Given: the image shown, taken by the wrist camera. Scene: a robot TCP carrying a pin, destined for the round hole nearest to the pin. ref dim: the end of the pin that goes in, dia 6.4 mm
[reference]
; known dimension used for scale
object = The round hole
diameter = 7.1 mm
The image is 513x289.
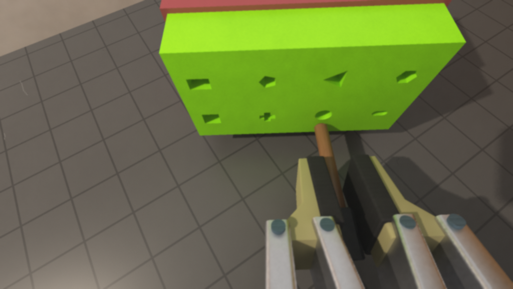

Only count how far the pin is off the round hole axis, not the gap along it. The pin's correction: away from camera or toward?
Toward the camera.

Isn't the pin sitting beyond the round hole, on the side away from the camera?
Yes

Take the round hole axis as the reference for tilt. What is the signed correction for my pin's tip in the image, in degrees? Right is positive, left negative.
3°

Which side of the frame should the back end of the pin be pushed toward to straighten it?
Left

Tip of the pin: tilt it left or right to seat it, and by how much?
Right by 3°

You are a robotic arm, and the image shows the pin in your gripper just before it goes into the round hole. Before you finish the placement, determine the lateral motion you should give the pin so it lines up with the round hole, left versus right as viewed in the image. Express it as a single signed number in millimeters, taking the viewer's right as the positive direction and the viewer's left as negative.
+2.2 mm

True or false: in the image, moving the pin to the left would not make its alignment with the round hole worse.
False

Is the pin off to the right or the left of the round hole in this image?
The left
